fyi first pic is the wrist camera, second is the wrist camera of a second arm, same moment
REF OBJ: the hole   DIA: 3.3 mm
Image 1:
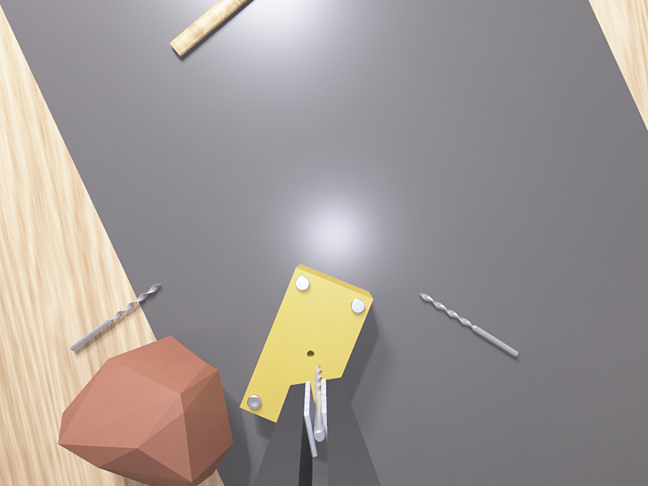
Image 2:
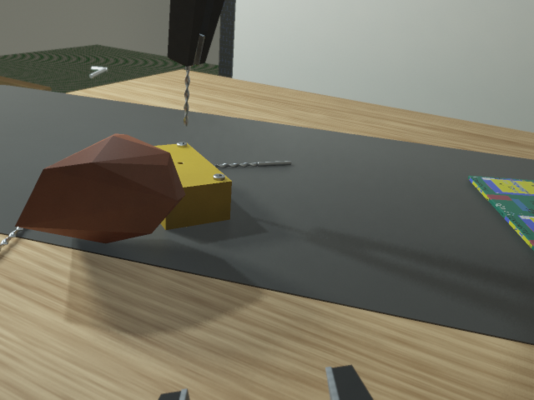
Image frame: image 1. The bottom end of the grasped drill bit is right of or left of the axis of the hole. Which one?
Right
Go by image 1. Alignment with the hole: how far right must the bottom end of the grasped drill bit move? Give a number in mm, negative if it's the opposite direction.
-4.4
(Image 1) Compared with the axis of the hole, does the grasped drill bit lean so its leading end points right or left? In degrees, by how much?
Left, 2°
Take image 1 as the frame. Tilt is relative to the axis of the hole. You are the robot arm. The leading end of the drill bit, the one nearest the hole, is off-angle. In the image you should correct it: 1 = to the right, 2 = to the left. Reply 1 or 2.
1
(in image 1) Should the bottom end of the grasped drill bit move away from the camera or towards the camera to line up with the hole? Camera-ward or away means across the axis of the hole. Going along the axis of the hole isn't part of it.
Away
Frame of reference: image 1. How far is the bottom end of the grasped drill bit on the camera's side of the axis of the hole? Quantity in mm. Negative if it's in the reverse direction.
+1.6
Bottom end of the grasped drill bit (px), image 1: (318, 367)
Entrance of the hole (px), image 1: (310, 354)
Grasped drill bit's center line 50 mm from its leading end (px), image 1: (319, 422)
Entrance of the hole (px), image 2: (180, 162)
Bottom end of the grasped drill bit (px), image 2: (185, 125)
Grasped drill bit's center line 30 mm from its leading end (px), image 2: (187, 74)
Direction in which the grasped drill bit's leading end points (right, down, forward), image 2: [-0.09, 0.93, 0.37]
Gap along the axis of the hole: 22.1 mm
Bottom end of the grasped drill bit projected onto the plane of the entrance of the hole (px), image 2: (185, 160)
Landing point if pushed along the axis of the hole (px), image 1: (320, 352)
